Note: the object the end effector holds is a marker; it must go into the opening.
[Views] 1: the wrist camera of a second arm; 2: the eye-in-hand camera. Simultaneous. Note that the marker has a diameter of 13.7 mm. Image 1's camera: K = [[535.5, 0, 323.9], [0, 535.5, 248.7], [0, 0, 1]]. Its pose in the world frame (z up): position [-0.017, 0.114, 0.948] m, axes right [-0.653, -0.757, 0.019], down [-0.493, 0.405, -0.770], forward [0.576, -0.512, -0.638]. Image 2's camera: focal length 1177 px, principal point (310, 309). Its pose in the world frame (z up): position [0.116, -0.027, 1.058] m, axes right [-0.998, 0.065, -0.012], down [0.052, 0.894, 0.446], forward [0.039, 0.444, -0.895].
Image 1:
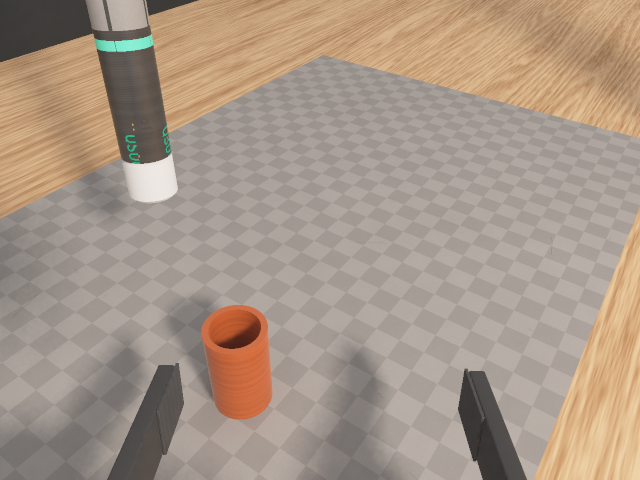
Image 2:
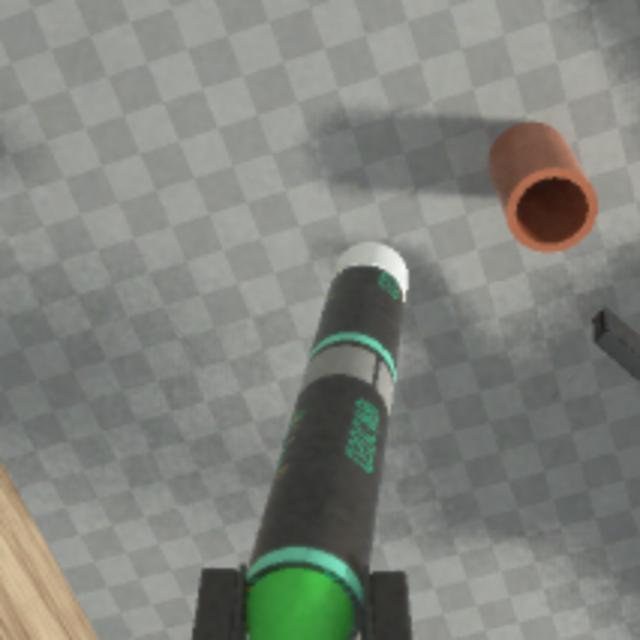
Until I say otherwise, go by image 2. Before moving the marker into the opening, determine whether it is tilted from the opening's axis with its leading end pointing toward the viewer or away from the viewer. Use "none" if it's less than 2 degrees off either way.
Away

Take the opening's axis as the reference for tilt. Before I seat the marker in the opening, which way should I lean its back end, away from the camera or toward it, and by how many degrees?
Away from the camera, by 5 degrees.

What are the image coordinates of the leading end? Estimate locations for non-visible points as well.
(371, 274)

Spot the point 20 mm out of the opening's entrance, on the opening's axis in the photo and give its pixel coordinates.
(570, 250)

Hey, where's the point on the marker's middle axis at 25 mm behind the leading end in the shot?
(359, 329)

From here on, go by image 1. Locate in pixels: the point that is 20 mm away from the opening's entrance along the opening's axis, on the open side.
(228, 276)

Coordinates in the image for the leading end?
(154, 194)

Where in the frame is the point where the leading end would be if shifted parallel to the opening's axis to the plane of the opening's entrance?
(169, 261)

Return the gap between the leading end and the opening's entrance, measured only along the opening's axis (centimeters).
2.60

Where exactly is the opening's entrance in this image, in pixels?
(234, 328)

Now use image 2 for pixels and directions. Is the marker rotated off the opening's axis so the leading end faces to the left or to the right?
Right

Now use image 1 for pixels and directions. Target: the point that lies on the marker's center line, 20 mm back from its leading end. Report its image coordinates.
(141, 128)

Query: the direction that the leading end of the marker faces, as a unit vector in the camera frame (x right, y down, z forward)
[0.01, 0.84, 0.54]

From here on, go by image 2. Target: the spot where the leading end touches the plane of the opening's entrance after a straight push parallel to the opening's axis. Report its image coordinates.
(366, 222)

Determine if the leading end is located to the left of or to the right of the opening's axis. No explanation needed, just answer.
Left

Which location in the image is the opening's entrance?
(552, 211)
